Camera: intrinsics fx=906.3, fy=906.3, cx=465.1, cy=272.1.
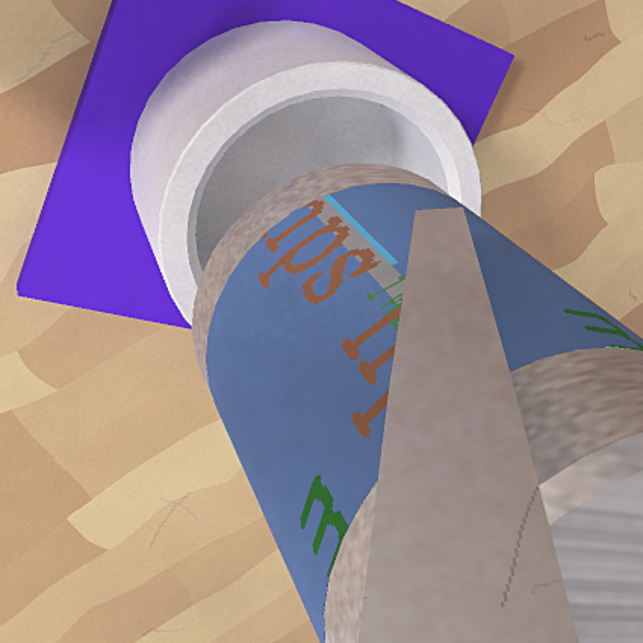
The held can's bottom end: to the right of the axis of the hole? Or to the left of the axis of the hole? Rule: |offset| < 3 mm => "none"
left
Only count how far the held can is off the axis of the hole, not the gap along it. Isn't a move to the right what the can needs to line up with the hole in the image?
Yes
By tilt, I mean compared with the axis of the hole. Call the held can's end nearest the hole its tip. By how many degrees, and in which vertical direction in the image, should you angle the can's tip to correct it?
2.1° up
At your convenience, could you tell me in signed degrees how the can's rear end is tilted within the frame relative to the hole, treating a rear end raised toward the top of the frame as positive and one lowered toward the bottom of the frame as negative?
+2.1°
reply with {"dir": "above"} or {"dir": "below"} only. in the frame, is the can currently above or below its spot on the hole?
{"dir": "above"}
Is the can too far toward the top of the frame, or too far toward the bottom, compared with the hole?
Too far toward the top
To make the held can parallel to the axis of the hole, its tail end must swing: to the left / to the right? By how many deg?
left, 0.8°
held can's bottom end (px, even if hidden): (343, 304)
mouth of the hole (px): (333, 228)
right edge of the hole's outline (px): (452, 205)
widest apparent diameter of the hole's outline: 266 px
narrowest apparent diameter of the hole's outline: 231 px
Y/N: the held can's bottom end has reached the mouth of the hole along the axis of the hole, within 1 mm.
no
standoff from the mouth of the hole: 3.9 cm
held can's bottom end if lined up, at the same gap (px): (408, 320)
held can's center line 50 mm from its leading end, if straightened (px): (489, 505)
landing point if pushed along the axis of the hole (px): (277, 212)
